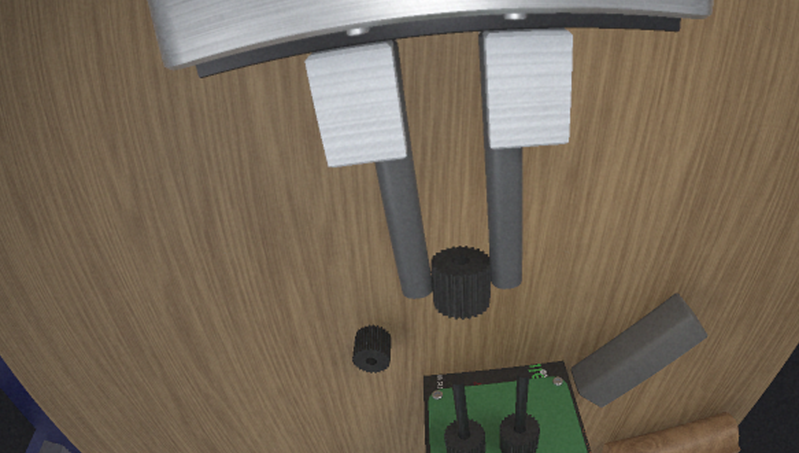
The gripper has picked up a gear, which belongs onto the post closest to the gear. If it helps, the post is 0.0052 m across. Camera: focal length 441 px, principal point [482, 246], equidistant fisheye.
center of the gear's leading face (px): [461, 302]
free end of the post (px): [457, 380]
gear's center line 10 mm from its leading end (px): [461, 278]
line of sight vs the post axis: 38°
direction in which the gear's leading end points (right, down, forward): [0.00, 0.87, 0.49]
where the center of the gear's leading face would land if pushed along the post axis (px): [467, 372]

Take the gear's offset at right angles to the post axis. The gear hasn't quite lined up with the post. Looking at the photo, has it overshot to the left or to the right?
It has overshot to the right.

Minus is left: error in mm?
5 mm

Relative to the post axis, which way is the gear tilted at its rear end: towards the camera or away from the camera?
away

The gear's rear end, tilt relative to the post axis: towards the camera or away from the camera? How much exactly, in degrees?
6° away

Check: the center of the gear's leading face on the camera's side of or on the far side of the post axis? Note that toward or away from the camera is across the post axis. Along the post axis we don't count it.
far side
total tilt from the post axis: 7°
